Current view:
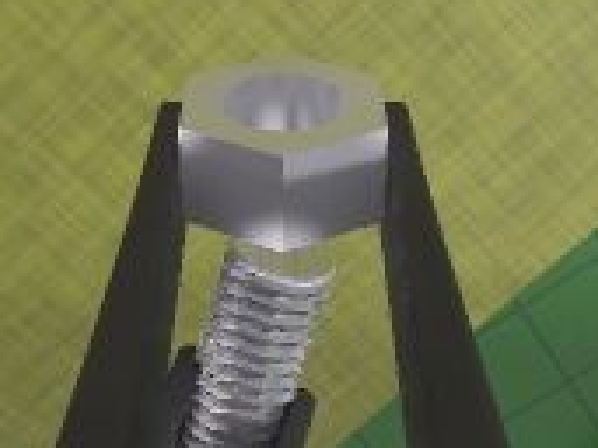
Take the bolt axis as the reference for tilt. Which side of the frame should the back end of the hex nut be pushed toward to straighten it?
Right
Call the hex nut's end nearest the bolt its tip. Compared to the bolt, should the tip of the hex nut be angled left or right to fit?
Left.
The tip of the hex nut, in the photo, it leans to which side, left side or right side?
right
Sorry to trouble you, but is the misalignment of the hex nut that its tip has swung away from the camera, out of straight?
Yes
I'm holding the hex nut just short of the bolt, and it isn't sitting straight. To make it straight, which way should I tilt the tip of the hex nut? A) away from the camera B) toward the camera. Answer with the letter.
B
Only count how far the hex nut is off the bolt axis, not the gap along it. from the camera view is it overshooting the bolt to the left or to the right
to the left
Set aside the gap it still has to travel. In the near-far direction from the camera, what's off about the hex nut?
It's too near the camera.
